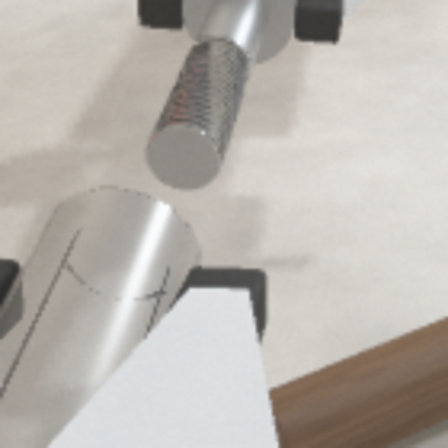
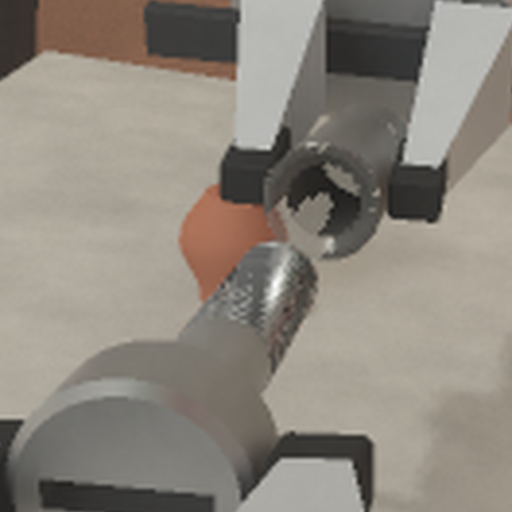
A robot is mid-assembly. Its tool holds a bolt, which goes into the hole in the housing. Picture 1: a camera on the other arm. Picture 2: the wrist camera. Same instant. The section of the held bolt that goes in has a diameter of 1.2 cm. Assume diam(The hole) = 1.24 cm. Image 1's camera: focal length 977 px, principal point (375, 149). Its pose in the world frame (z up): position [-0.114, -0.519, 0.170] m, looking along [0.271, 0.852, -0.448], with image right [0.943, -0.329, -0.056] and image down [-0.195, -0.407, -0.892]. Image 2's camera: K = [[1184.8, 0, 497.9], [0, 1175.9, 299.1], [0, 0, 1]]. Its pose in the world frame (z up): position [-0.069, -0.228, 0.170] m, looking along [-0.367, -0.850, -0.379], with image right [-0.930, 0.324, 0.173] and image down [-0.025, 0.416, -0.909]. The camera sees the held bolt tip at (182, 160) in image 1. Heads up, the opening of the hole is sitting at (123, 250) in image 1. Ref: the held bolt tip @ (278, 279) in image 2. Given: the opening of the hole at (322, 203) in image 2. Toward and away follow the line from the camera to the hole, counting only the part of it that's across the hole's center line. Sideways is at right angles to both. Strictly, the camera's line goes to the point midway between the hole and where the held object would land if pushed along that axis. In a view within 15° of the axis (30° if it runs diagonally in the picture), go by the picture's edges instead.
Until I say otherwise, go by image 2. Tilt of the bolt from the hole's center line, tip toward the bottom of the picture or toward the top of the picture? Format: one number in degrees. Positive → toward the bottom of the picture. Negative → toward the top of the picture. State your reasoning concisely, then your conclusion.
Tip at (278, 279)
50 mm back along its center line: (181, 423)
If it were straight, that would be at (179, 406)
The difference has a component of 16.9 px toward the bottom of the picture
At about 9.11 px/mm, that's 16.9 / 9.11 = 1.9 mm
Its back end leans asin(1.9 / 50) = 2° that way, so its tip points toward the top of the picture
So: -2

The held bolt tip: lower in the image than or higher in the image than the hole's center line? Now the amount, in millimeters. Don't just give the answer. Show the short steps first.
Tip at (278, 279), hole at (322, 203)
Gap along the axis ≈ 28.6 mm
Pushed straight in, it lands at (313, 234)
Its miss has a component of 31.1 px toward the bottom of the picture
Scale that way ≈ 5.9 px/mm
Offset = 31.1 / 5.9 = 5.3 mm
So: Lower, 5.3 mm
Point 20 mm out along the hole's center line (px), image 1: (159, 161)
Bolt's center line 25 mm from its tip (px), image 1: (211, 85)
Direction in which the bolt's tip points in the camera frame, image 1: [-0.03, 0.51, -0.86]
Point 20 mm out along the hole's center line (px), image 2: (299, 230)
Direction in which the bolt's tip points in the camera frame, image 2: [0.02, -0.31, 0.95]
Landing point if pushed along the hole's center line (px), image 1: (137, 283)
